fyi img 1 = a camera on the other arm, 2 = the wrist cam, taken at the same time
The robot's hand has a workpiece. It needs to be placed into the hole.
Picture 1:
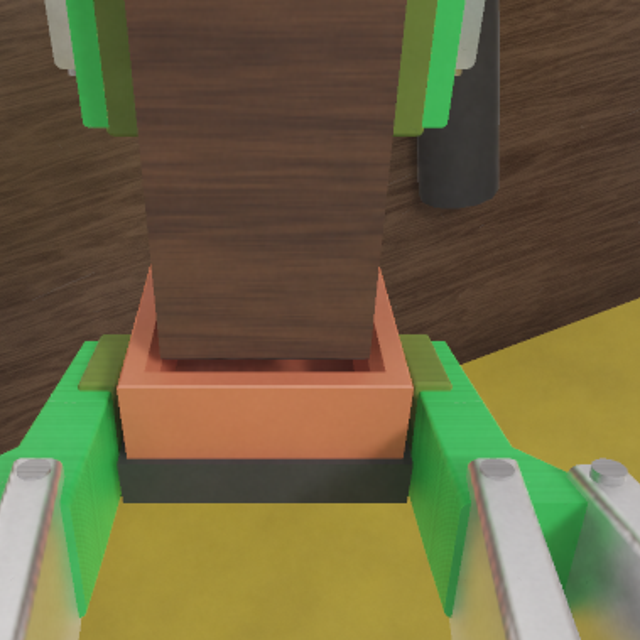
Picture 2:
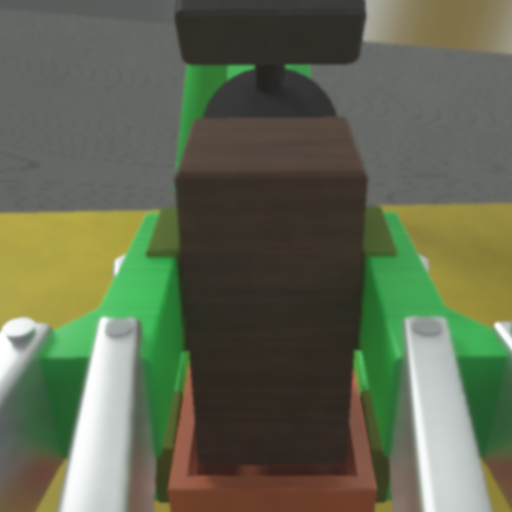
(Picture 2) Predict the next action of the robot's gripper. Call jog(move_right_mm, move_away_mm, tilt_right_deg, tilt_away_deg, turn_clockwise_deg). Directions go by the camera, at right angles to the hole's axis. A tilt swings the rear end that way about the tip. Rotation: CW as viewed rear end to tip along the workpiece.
jog(0.0, 0.0, 0, 0, 0)

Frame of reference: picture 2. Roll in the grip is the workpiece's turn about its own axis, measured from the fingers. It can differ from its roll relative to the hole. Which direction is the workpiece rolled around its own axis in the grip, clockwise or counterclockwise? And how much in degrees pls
0°
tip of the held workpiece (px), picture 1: (264, 311)
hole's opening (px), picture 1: (264, 312)
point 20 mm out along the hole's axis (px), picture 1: (265, 206)
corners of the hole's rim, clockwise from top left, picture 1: (177, 268), (351, 268), (372, 365), (157, 365)
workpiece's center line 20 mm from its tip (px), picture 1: (265, 206)
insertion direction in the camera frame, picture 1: [0.00, 0.80, 0.60]
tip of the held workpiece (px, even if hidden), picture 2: (271, 417)
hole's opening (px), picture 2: (271, 417)
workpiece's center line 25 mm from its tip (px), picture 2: (271, 336)
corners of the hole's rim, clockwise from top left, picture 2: (208, 374), (334, 374), (348, 469), (196, 470)
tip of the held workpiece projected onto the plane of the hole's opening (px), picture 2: (271, 417)
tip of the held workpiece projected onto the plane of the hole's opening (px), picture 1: (264, 312)
